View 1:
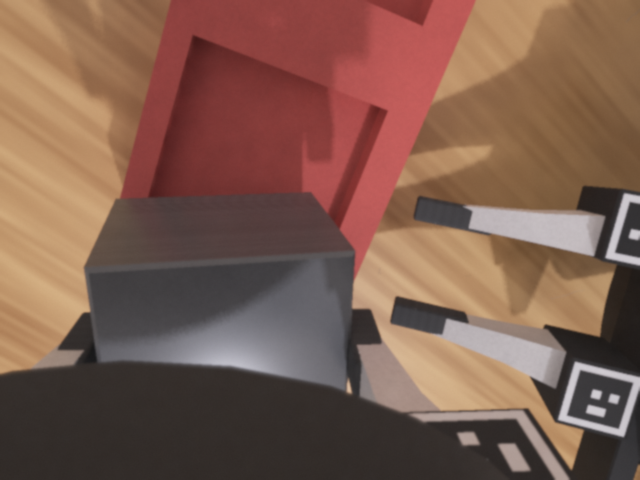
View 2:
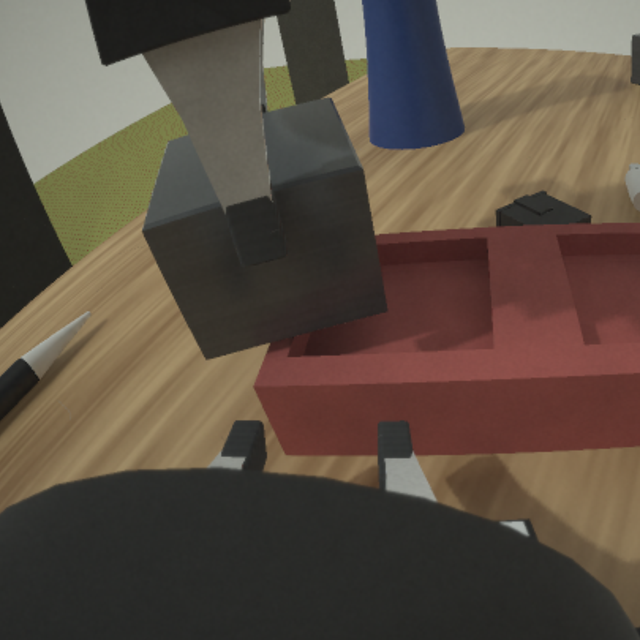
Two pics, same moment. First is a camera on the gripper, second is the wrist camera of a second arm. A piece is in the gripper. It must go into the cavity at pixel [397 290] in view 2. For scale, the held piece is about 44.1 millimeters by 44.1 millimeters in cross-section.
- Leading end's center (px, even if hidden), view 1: (221, 280)
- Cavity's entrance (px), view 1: (262, 170)
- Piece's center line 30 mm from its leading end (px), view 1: (228, 347)
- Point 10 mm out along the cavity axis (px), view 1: (263, 181)
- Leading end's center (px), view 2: (287, 280)
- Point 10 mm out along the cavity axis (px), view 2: (391, 256)
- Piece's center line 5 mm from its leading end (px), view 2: (282, 266)
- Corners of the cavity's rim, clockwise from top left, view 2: (327, 248), (487, 237), (494, 348), (286, 357)
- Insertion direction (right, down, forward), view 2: [0.12, 0.74, 0.66]
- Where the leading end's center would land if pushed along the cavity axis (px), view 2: (291, 294)
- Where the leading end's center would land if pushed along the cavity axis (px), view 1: (221, 272)
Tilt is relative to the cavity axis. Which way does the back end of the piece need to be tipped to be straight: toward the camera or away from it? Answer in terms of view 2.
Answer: The back end needs to be tipped away from the camera.
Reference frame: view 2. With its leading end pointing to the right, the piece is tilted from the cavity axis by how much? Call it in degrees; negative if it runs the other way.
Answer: 0
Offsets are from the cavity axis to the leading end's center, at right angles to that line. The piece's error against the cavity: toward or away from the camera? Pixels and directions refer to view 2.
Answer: Away
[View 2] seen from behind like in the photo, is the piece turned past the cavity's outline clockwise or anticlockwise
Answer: anticlockwise
